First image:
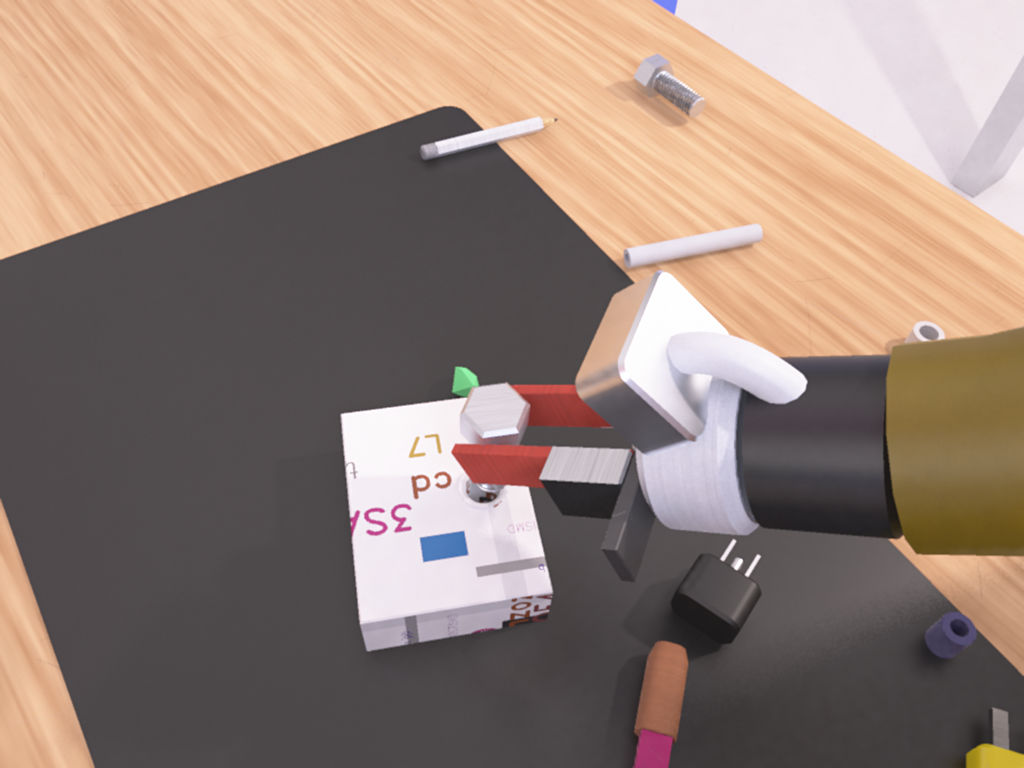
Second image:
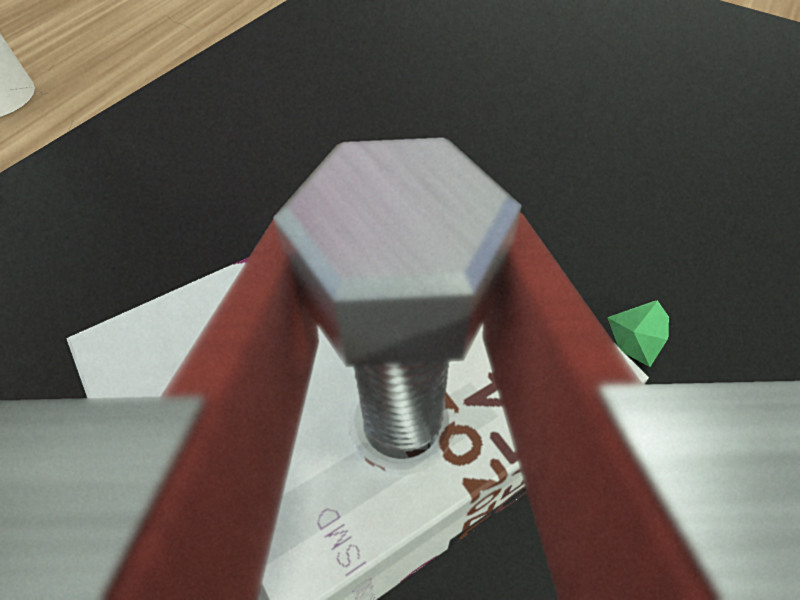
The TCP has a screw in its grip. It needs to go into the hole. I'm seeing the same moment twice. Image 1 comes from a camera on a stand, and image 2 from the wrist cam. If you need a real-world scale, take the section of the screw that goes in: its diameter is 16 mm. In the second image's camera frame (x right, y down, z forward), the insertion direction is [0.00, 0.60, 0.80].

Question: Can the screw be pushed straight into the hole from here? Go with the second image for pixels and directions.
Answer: No. Move the screw 3.8 mm to the far side. Then slide it straight in.
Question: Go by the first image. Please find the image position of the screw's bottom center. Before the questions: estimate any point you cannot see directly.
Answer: (491, 477)
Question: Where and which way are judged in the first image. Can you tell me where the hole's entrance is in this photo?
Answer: (483, 486)
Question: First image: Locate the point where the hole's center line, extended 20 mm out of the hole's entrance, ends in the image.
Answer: (484, 463)
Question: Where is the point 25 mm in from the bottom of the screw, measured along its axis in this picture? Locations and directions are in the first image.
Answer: (493, 448)
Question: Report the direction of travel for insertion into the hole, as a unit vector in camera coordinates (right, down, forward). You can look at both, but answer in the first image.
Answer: [-0.05, 0.60, 0.80]
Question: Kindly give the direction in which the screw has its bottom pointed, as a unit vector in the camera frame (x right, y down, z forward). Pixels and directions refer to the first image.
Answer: [-0.05, 0.59, 0.81]
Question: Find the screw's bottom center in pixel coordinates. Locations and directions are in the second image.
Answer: (402, 413)
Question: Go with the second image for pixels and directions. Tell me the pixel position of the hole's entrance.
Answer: (401, 417)
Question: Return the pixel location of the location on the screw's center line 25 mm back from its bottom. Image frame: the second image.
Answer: (401, 345)
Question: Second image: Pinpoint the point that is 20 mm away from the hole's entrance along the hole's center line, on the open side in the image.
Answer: (401, 370)
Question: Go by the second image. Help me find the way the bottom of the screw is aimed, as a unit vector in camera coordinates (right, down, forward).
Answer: [0.01, 0.59, 0.81]
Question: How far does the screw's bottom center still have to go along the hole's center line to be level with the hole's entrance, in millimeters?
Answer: 9.9 mm
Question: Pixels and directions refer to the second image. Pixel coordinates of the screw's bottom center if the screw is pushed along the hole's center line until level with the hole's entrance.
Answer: (402, 434)
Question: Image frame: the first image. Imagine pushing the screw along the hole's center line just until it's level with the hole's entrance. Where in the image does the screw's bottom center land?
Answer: (490, 488)
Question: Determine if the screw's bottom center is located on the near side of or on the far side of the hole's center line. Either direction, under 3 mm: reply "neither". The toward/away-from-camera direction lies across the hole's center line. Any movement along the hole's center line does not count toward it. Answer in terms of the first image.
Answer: neither
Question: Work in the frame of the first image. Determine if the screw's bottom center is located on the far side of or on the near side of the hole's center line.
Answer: near side
